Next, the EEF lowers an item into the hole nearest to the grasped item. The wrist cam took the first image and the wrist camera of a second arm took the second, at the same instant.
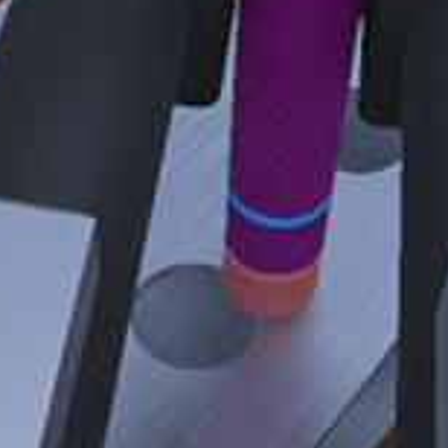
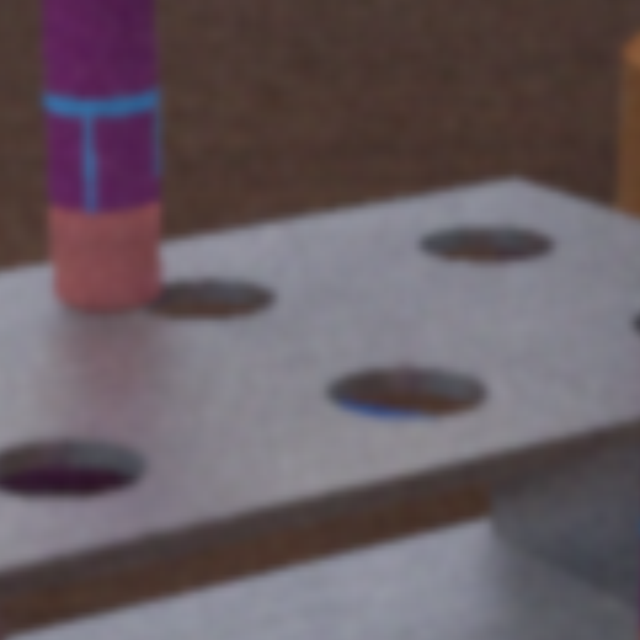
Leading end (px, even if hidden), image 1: (269, 283)
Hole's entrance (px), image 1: (194, 315)
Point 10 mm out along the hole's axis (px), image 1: (195, 263)
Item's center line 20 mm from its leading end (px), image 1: (282, 168)
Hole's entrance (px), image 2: (204, 299)
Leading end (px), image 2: (107, 301)
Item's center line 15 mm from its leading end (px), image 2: (102, 132)
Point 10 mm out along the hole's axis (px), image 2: (202, 187)
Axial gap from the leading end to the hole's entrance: 0.1 mm
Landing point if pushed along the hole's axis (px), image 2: (107, 303)
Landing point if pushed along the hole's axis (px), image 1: (269, 283)

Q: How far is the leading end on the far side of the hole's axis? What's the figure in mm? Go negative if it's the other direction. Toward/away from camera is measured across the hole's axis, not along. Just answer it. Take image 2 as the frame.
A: -0.5

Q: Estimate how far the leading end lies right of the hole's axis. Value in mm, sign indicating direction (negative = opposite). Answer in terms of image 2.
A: -8.4

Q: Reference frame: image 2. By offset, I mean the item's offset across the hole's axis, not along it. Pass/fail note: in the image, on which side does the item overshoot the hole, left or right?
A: Left
